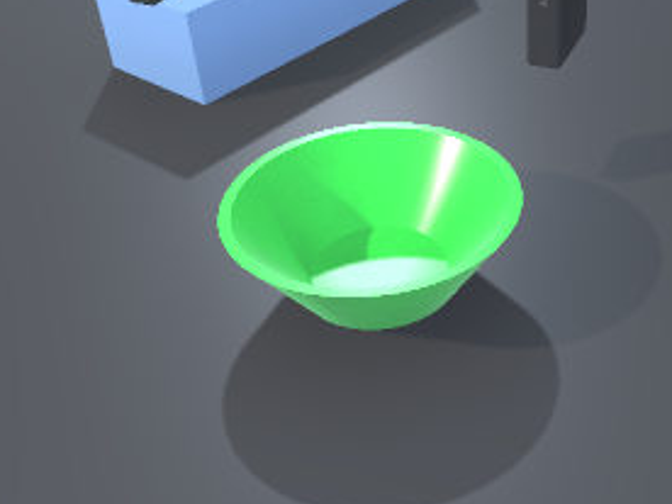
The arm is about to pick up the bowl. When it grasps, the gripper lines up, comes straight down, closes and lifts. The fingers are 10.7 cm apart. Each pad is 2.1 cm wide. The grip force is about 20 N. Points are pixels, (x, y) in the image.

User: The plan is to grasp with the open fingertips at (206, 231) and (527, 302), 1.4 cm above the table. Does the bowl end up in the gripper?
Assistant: Yes
